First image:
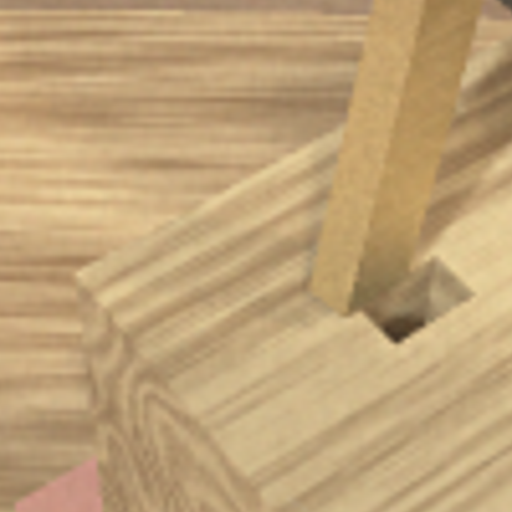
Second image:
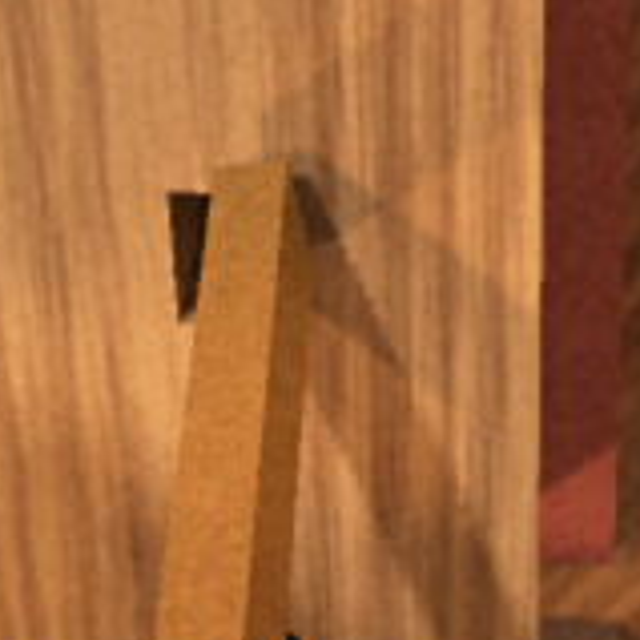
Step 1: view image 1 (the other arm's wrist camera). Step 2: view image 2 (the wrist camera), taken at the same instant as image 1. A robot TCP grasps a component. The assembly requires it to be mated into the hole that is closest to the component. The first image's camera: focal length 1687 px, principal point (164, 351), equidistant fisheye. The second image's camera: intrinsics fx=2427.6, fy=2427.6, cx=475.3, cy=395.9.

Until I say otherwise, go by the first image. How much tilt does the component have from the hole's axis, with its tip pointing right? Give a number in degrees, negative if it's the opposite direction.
-6
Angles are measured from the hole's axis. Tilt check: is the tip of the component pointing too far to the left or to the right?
left
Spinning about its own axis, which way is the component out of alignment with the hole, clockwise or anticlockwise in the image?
It's out anticlockwise.
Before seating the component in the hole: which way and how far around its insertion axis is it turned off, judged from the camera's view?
counterclockwise 8°
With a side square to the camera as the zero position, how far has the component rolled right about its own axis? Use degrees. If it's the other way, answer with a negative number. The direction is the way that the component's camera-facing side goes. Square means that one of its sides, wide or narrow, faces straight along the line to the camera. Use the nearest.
-32
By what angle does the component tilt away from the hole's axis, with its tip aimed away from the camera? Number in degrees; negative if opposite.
-8
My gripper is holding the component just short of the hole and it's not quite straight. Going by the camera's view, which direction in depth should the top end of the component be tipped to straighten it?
Toward the camera
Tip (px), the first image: (357, 285)
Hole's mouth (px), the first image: (415, 299)
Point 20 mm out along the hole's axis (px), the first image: (441, 129)
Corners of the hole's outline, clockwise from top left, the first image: (355, 304), (436, 255), (475, 295), (394, 346)
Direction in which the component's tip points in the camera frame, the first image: [-0.09, 0.66, 0.75]
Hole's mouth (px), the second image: (216, 259)
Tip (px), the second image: (265, 214)
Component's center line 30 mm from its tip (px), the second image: (225, 620)
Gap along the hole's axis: 1 mm
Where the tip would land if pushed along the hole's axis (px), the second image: (268, 202)
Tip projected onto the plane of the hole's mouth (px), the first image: (356, 296)
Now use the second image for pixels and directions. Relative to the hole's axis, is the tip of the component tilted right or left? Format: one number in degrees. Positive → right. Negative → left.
-3
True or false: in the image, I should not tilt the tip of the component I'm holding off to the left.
True
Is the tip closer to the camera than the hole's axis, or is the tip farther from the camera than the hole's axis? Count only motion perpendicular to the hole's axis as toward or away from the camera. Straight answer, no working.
Closer
